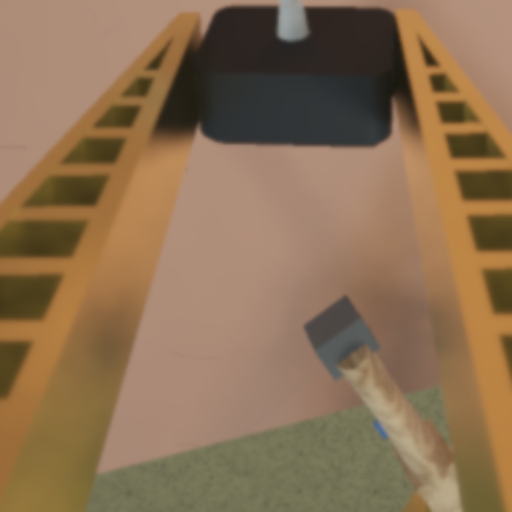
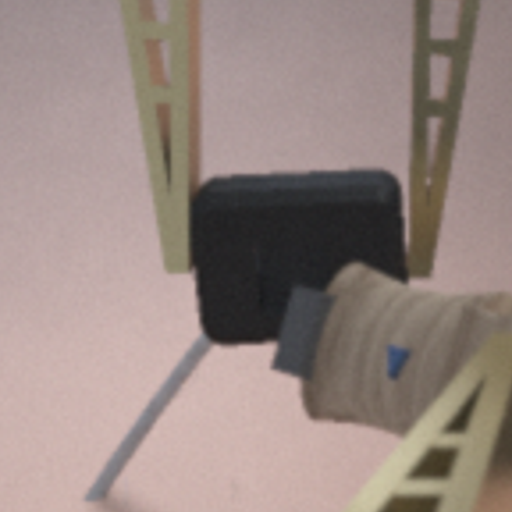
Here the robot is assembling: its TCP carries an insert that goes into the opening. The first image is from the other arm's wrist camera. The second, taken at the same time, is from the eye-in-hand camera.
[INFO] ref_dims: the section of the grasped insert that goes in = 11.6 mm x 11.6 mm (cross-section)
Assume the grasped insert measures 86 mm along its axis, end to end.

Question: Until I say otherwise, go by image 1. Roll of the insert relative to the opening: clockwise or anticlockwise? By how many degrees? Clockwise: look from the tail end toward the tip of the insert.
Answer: 24° clockwise
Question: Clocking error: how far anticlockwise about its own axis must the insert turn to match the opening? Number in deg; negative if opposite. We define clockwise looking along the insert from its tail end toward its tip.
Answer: 24
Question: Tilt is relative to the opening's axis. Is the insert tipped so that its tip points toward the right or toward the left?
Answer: Its tip points toward the left.
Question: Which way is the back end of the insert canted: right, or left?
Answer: It's canted right.
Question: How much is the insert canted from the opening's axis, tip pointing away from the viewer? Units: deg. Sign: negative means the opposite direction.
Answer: 10
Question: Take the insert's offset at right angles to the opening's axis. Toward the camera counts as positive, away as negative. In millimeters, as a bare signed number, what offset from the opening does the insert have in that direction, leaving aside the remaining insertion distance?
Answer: 6
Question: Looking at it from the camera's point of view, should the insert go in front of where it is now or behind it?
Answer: behind
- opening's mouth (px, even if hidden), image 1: (296, 107)
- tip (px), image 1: (330, 322)
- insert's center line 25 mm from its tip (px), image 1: (389, 405)
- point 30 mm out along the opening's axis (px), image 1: (302, 231)
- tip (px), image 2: (318, 337)
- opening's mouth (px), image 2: (295, 280)
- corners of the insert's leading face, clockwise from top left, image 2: (293, 287), (364, 308), (342, 384), (270, 366)
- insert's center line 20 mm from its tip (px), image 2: (394, 357)
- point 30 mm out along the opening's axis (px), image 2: (285, 332)
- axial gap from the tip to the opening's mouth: 50 mm
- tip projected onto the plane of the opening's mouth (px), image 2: (328, 249)
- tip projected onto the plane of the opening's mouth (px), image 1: (324, 122)
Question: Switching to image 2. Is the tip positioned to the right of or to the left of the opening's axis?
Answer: right
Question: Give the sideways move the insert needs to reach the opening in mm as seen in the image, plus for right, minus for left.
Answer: -6 mm
